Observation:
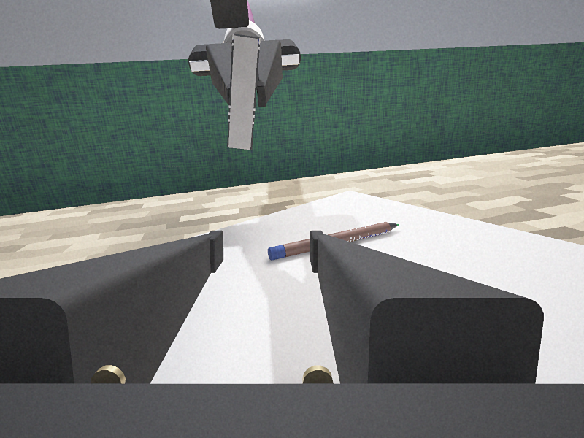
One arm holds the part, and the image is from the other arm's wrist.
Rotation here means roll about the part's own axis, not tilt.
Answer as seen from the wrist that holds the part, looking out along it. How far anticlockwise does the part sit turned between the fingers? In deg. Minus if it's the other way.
11
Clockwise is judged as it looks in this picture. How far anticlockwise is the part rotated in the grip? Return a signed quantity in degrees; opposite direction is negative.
-11
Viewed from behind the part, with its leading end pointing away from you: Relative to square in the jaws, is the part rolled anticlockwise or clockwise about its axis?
Anticlockwise
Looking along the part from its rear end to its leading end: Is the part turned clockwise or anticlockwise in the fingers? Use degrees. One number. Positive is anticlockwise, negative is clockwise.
11
